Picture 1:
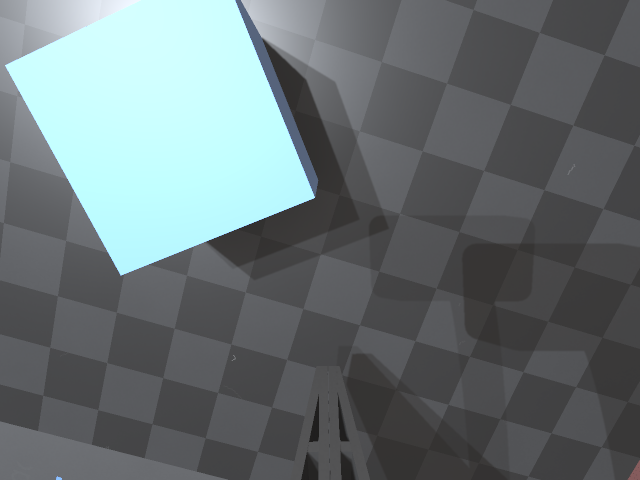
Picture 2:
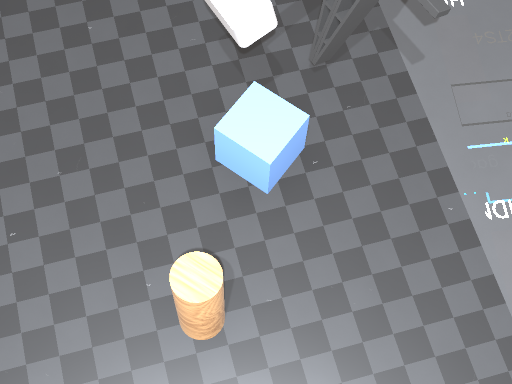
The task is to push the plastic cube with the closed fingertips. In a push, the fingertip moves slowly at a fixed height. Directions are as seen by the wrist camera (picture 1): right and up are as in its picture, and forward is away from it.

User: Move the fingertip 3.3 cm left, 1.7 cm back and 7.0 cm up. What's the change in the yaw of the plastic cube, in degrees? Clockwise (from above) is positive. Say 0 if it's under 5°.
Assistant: 0

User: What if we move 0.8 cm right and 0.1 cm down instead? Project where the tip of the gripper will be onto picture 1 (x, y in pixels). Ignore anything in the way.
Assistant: (352, 386)
